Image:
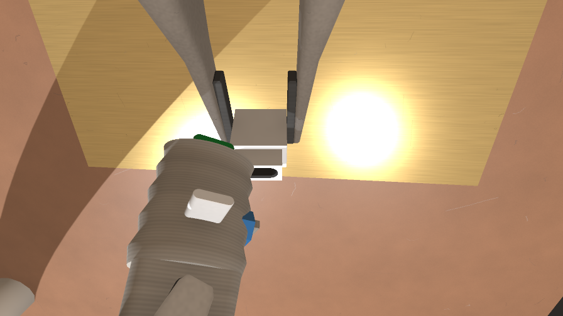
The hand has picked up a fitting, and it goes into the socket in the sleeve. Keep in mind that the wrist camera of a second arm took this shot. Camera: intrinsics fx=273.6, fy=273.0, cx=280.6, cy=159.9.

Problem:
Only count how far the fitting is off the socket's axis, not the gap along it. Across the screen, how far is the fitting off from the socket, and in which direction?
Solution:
12.5 mm to the left

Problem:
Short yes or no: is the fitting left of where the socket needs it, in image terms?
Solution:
Yes

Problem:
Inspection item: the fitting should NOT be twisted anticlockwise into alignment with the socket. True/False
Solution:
False

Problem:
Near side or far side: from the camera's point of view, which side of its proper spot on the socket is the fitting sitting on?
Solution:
Near side
